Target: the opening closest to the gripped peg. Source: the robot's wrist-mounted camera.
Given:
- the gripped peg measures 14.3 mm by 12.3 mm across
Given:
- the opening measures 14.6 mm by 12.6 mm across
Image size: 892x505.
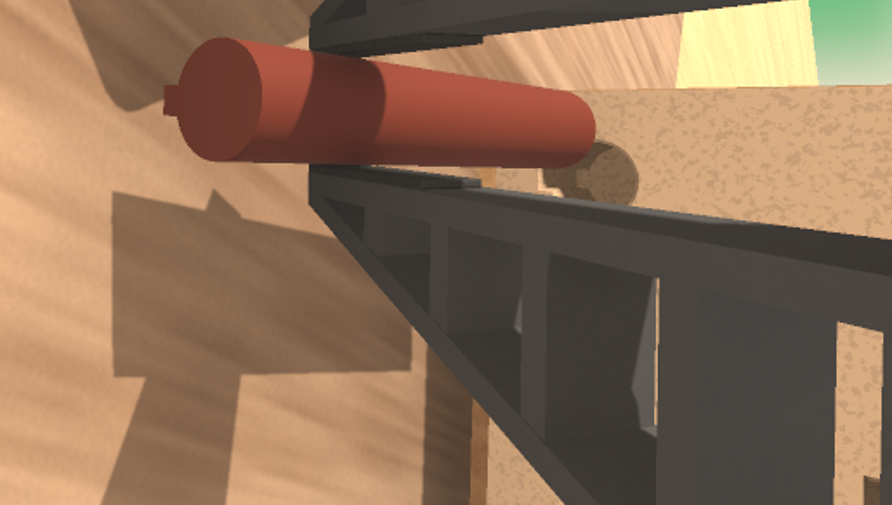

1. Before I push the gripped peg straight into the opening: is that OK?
No. Tilt the gripped peg's back end 8 degrees toward the camera, pivoting on its tip. Move the gripped peg 7.6 mm down in the image and 2.9 mm toward the camera. Then push it straight in.
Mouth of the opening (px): (593, 180)
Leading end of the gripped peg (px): (555, 129)
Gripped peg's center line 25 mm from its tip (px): (471, 122)
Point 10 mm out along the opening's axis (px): (575, 180)
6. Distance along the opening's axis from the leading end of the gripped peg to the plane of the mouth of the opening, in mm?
Can't tell exactly when looking along the axis: probably 9 to 25 mm. A look from the side would settle it.
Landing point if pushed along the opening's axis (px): (578, 133)
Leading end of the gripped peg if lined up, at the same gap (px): (570, 180)
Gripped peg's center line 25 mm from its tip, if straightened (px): (496, 120)
